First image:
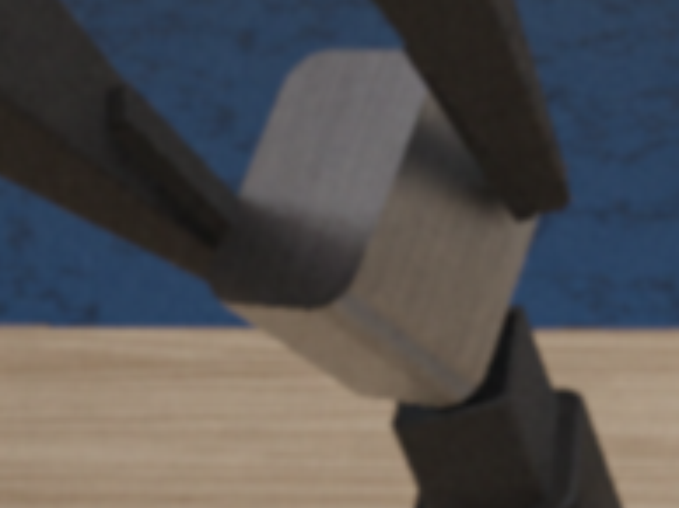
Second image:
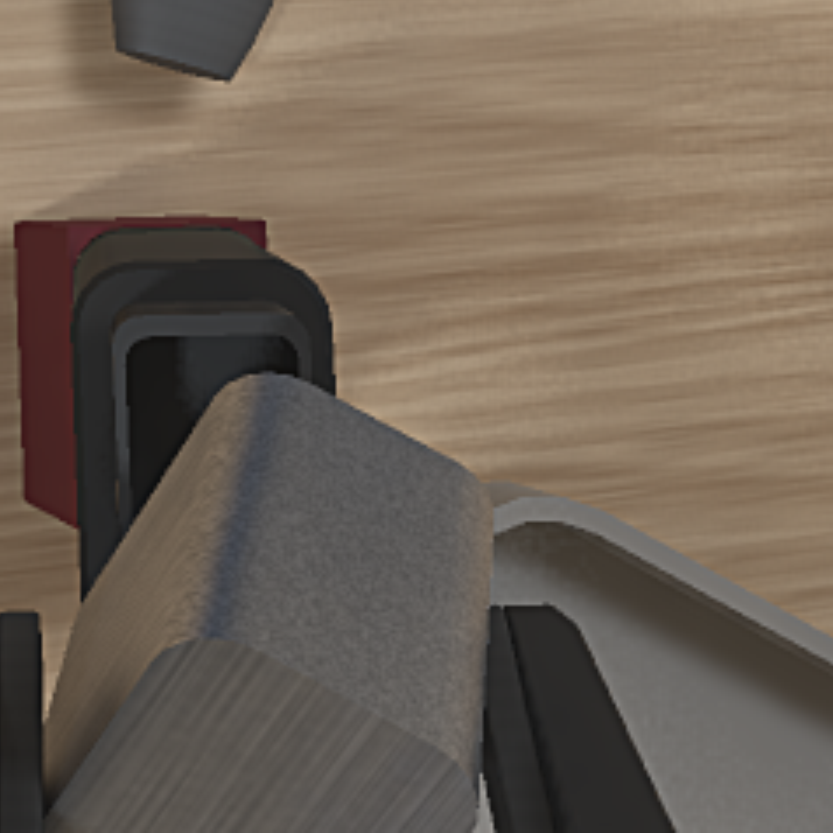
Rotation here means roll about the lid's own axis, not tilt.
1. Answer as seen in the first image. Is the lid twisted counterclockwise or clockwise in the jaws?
clockwise
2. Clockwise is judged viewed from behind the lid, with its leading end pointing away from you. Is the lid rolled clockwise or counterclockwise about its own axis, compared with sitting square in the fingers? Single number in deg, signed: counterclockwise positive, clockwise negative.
-27
